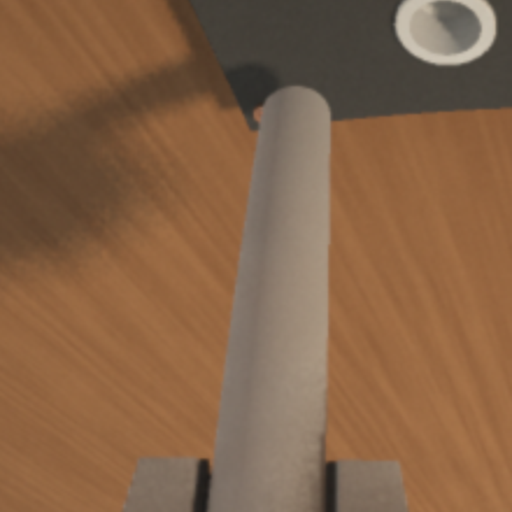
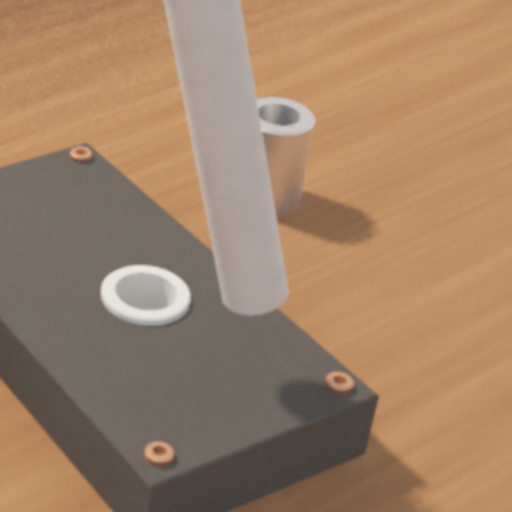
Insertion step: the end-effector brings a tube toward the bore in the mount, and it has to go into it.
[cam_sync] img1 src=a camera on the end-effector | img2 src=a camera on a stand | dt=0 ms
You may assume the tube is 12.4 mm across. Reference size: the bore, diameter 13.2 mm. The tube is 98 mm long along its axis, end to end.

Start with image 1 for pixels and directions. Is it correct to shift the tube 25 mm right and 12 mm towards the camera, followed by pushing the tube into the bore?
No. Tilt the tube's rear end 5° left and 15° away from the camera, pivoting on its tip. Then make that move, and push it straight in.
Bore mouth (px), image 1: [445, 28]
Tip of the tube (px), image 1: [295, 116]
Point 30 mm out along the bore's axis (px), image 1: [442, 135]
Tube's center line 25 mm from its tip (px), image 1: [289, 188]
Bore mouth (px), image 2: [146, 291]
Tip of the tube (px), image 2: [255, 294]
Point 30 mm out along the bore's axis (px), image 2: [160, 171]
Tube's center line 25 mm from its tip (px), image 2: [235, 186]
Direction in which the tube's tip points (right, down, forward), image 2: [0.27, 0.82, 0.51]
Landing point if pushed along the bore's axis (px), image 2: [243, 361]
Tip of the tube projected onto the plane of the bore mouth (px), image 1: [307, 60]
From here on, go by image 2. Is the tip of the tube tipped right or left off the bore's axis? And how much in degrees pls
16° right
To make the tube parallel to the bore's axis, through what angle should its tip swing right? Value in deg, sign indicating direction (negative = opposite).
-16
